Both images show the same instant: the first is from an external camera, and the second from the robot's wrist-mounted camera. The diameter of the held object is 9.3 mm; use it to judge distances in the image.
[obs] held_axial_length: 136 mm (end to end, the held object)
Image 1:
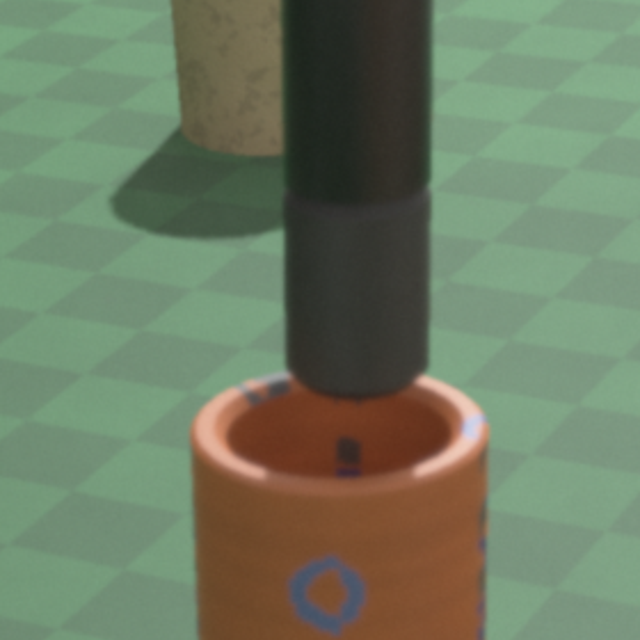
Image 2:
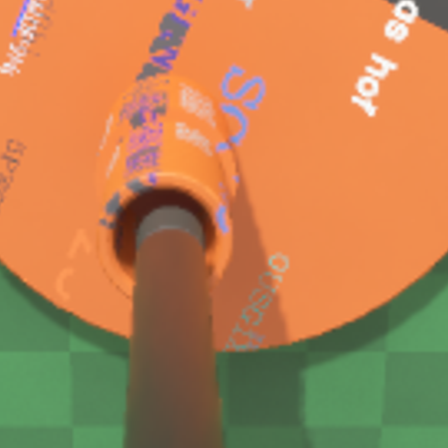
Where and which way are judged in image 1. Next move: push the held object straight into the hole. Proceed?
Yes. It's lined up and straight, so push it straight in.

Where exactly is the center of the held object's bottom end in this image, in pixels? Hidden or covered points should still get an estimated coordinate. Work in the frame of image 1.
(357,377)

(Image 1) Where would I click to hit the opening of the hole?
(338,424)

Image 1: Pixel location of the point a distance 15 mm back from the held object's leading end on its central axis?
(356,157)

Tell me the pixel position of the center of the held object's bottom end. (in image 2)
(170,238)

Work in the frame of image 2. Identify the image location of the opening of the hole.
(164,242)

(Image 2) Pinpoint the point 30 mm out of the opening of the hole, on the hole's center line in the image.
(163,302)

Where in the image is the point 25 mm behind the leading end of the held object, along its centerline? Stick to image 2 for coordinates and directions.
(171,287)

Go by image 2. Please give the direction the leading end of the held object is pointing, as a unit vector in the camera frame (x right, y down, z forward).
[-0.01, -0.43, 0.90]

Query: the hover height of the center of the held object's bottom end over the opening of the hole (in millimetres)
2.9 mm

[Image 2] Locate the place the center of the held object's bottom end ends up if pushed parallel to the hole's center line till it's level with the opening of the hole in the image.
(170,233)

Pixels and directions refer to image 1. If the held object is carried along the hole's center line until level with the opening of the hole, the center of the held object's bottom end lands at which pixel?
(357,418)

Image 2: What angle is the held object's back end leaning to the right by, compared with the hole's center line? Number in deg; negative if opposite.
0

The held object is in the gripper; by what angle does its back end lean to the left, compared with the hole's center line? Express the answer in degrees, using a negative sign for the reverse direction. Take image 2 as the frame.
0
